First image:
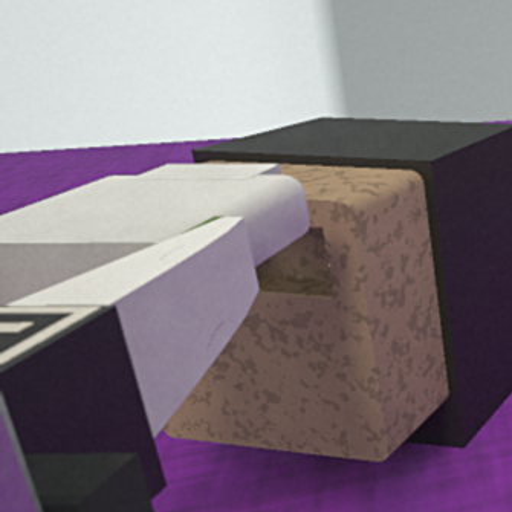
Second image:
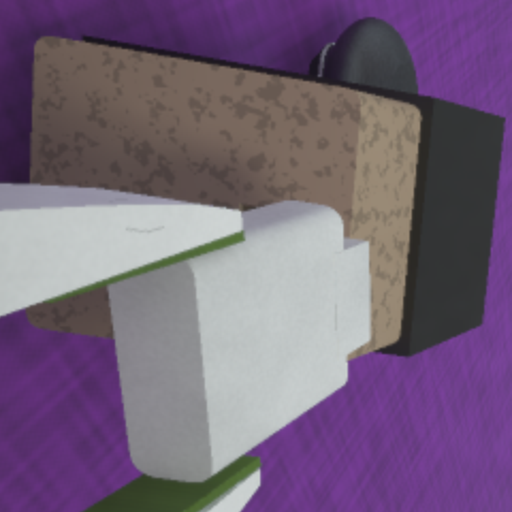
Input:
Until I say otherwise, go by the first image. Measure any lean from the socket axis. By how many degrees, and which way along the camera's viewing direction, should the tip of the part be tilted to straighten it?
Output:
9° toward the camera

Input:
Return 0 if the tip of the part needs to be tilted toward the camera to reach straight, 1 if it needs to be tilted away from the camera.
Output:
0

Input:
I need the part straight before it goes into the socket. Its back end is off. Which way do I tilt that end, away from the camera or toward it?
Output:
Away from the camera.

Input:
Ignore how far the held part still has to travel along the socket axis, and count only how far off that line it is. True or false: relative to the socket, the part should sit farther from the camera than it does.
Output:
True

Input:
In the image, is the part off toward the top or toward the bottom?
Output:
Top

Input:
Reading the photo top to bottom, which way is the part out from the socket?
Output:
Toward the top

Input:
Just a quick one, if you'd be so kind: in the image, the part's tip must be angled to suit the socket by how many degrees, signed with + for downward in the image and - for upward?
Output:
+6°

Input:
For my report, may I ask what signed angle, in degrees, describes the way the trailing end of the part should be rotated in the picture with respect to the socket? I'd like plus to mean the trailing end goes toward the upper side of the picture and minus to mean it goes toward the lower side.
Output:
+6°
